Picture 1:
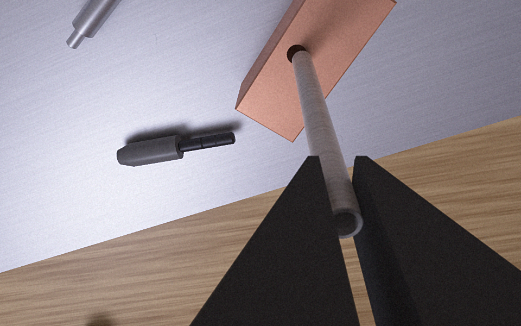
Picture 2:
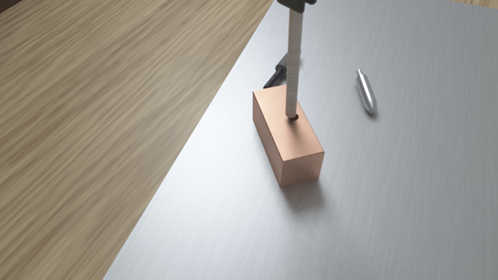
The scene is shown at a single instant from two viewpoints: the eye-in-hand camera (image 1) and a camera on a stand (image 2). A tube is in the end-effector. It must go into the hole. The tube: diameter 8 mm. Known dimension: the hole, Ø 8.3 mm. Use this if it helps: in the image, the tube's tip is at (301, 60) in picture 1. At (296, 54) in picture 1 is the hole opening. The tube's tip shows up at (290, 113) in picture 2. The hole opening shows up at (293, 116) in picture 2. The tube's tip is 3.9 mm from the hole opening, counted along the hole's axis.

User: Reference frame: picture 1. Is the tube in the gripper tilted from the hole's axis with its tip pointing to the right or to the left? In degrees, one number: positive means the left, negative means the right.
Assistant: 3

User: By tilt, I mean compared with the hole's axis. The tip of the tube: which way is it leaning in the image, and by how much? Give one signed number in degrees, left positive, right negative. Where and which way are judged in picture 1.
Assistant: 3°

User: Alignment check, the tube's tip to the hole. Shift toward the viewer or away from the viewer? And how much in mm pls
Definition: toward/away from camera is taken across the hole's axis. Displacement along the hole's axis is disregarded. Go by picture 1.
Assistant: 1.4 mm toward

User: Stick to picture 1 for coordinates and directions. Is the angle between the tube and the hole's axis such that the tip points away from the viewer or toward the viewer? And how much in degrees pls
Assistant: 0°
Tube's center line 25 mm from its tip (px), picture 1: (307, 82)
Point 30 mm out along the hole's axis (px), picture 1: (297, 80)
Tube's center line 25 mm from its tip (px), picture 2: (292, 89)
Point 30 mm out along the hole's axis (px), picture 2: (296, 86)
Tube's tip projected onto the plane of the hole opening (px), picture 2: (290, 117)
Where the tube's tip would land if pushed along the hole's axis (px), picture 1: (301, 57)

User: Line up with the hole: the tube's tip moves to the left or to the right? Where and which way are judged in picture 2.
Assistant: Right
